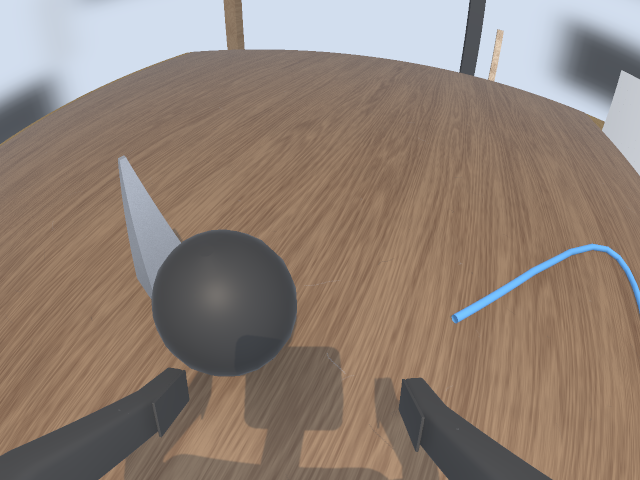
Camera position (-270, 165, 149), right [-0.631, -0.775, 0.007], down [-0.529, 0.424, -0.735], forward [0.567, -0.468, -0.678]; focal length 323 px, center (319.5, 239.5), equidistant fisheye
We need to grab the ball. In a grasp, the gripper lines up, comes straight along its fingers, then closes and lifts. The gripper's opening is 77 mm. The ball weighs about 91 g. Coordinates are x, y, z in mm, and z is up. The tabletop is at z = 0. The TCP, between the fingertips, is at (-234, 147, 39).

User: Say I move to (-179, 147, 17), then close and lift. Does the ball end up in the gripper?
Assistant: Yes
